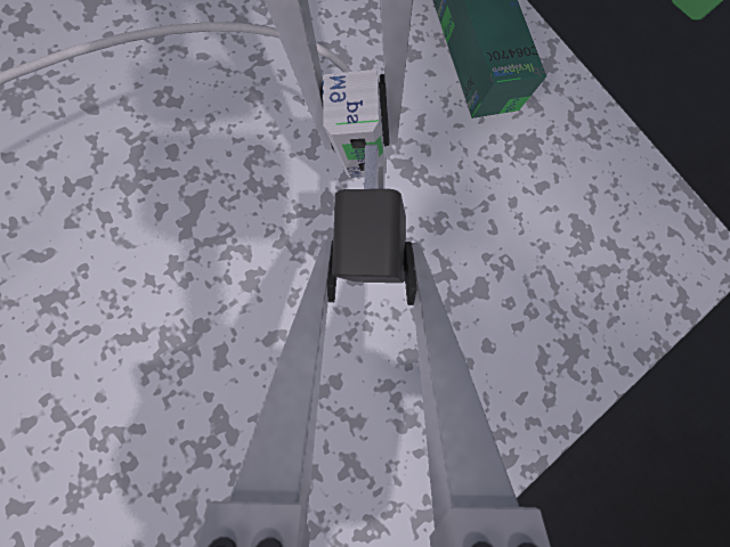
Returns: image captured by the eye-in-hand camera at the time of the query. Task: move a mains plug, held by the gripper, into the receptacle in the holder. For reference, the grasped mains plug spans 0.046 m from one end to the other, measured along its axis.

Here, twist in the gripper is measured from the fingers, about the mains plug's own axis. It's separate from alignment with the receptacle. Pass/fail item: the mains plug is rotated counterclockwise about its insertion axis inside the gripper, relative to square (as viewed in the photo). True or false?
True
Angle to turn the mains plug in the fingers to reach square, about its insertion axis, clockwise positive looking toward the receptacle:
+10°
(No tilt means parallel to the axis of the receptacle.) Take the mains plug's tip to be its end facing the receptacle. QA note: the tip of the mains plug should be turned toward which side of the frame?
Left
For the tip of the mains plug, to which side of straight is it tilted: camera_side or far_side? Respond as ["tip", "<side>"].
["tip", "camera_side"]
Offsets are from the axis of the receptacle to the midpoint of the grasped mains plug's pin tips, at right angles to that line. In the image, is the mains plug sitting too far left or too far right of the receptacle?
Right
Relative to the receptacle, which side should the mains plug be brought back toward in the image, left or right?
Left
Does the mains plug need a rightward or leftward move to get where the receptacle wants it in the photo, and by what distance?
Leftward, 5.3 mm
